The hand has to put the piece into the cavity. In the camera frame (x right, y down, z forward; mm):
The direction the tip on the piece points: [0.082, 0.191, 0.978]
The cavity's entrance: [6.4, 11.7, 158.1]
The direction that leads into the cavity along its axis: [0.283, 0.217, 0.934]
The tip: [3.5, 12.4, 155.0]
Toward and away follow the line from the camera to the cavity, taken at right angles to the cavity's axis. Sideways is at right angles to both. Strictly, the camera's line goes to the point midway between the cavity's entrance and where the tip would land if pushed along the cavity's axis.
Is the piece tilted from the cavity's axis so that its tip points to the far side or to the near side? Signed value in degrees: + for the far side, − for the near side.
11.1
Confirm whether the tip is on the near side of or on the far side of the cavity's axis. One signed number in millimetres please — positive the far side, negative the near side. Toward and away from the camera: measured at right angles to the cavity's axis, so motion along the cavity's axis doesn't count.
1.0
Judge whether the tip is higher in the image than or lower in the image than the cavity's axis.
lower
